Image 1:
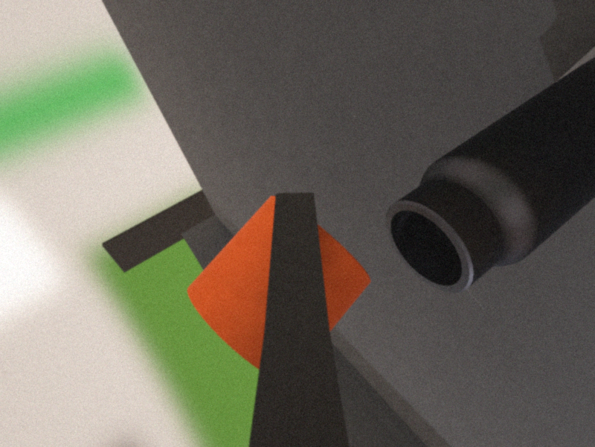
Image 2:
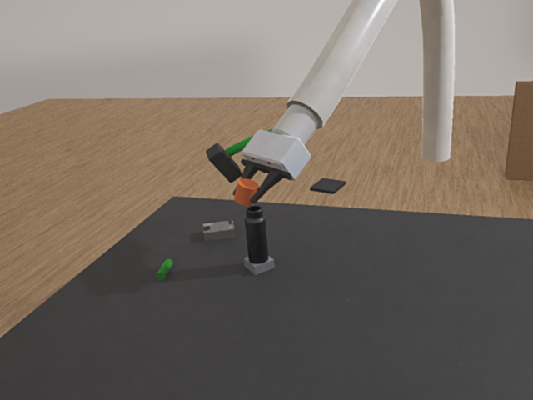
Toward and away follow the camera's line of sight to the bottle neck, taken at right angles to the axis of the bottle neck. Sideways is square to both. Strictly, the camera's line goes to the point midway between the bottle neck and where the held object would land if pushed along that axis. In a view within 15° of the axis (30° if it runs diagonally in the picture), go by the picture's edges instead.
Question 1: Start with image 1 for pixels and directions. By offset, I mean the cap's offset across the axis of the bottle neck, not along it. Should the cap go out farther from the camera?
No
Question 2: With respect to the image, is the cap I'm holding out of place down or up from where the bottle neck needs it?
up
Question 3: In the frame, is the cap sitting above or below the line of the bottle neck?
Above
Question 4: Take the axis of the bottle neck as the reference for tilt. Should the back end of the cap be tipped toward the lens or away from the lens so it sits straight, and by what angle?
Toward the lens, 12°
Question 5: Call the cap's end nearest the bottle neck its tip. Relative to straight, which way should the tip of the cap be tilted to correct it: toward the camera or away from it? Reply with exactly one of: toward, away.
away
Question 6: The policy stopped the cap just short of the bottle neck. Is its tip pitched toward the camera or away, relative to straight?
Its tip is pitched toward the camera.
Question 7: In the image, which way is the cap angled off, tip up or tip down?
Tip up
